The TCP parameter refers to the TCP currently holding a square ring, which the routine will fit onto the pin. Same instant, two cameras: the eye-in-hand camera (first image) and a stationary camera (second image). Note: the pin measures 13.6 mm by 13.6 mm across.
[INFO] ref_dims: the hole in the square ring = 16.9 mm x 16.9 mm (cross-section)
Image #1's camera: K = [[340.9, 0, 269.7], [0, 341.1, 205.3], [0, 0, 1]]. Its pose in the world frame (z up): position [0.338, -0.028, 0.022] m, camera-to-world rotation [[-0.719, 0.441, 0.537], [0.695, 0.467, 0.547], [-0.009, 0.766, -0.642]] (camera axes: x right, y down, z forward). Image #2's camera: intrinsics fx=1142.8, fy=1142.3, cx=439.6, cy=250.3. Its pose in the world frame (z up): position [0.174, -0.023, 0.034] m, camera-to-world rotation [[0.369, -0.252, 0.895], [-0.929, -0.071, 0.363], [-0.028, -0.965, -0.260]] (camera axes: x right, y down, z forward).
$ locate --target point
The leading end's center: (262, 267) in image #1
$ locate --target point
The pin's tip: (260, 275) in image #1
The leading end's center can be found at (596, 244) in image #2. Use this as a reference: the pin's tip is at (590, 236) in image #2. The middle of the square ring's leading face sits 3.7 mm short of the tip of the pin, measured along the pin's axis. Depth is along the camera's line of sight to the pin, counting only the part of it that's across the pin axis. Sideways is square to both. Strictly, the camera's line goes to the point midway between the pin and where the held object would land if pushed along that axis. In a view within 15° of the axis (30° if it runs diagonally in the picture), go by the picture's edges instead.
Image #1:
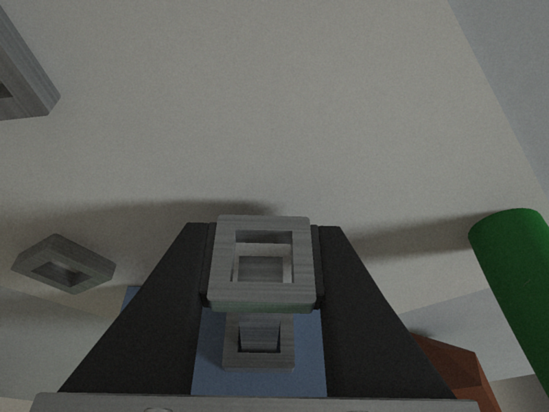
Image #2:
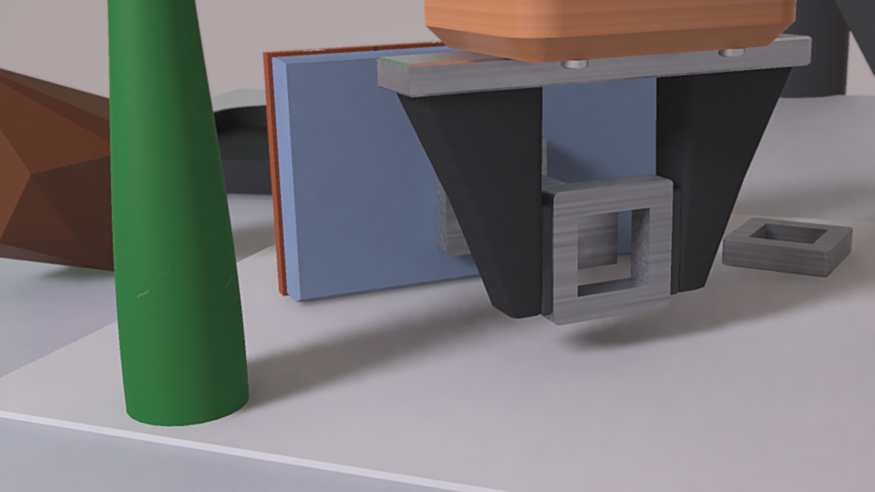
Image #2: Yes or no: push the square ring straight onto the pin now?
Yes. It's lined up and straight, so slide it straight on.
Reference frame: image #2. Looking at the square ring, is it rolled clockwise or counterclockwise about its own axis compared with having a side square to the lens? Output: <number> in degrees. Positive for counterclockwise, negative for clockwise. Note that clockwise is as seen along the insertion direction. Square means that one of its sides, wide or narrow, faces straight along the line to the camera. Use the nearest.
28
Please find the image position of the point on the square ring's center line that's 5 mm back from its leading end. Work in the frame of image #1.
(262, 258)
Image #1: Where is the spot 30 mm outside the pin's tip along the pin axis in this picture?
(261, 213)
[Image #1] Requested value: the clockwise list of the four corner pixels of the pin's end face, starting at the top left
(239, 255), (282, 256), (283, 297), (236, 296)
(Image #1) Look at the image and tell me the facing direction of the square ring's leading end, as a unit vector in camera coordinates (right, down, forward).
[-0.03, 0.64, 0.77]
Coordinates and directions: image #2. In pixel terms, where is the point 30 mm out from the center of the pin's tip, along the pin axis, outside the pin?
(669, 271)
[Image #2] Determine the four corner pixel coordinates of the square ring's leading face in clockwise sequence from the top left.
(537, 186), (654, 172), (651, 298), (538, 316)
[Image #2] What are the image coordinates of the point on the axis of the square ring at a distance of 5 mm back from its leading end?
(608, 249)
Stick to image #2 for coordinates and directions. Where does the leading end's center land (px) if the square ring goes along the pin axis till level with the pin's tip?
(587, 240)
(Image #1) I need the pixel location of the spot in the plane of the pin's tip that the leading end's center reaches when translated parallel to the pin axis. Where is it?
(262, 273)
